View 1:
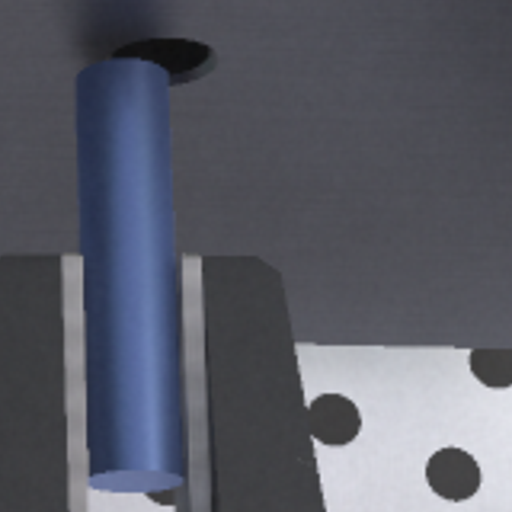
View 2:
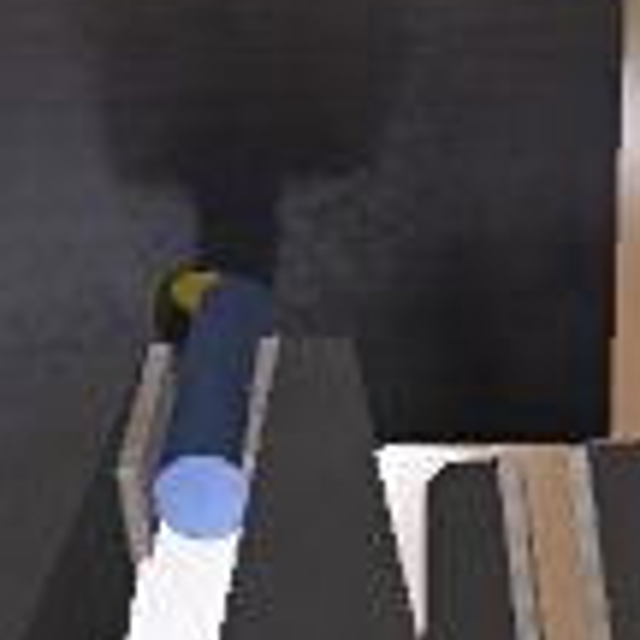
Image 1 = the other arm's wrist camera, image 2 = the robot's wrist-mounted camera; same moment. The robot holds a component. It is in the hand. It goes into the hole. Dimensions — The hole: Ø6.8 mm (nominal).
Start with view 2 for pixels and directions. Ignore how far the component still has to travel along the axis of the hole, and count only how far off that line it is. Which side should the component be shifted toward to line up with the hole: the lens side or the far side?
the far side
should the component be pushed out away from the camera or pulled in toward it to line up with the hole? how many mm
pushed out away from the camera, 1.0 mm
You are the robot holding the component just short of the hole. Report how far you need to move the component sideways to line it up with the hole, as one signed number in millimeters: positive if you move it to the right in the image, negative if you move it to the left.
-2.6 mm
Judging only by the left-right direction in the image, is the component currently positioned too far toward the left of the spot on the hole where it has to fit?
No
